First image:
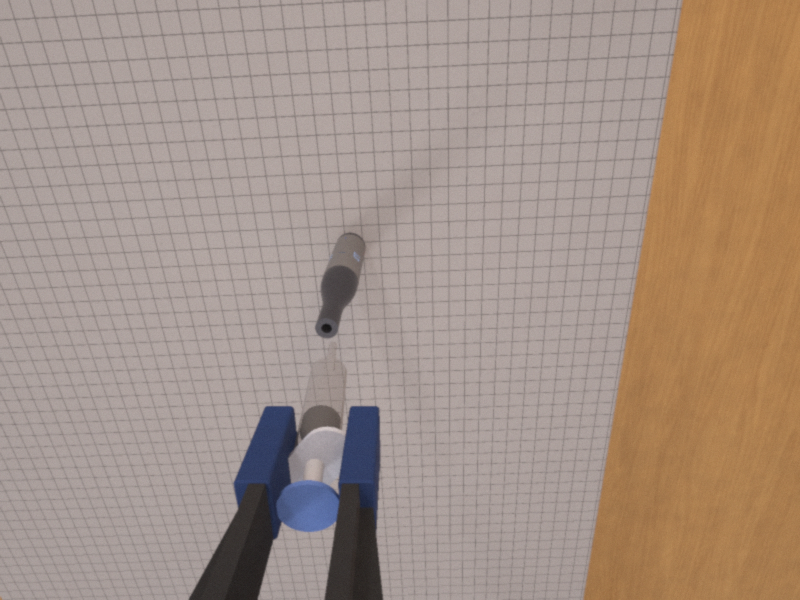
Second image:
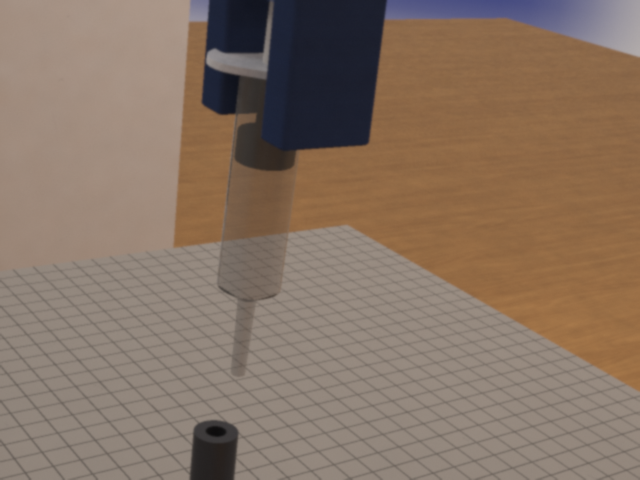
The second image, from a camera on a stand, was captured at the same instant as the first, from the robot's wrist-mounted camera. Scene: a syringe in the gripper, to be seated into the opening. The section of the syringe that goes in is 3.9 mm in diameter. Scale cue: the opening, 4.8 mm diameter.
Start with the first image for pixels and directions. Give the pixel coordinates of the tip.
(332,344)

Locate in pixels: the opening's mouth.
(326,328)

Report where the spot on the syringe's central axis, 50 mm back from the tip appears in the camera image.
(321,422)

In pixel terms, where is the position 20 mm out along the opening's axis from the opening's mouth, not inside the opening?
(319,351)

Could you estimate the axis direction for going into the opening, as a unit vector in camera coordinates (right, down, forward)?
[0.00, -0.41, 0.91]

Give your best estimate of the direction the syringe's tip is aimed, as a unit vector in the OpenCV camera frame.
[-0.05, -0.41, 0.91]

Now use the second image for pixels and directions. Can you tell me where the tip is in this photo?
(237,373)

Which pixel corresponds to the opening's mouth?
(216,431)

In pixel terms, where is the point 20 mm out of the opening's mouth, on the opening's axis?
(223,351)

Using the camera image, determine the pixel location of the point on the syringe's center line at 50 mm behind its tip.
(264,157)

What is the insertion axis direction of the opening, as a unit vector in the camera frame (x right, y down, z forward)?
[-0.11, 0.93, 0.34]

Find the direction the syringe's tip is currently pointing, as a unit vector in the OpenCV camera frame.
[-0.14, 0.91, 0.38]

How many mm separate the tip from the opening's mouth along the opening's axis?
16.9 mm

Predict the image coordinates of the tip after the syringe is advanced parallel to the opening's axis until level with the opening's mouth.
(231,440)

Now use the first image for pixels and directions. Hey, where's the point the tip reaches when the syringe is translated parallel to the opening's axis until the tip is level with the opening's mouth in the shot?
(337,325)

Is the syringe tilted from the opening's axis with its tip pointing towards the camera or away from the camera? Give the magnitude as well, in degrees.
Away, 0.9°

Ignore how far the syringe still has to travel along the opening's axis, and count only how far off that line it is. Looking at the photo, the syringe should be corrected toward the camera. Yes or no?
No

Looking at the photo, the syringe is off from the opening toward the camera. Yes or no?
Yes

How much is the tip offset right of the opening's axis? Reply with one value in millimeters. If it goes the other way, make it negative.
4.4

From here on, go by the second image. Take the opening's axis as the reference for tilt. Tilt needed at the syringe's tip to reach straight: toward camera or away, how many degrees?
Toward, 2.6°

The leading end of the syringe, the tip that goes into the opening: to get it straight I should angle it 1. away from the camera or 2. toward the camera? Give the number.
2
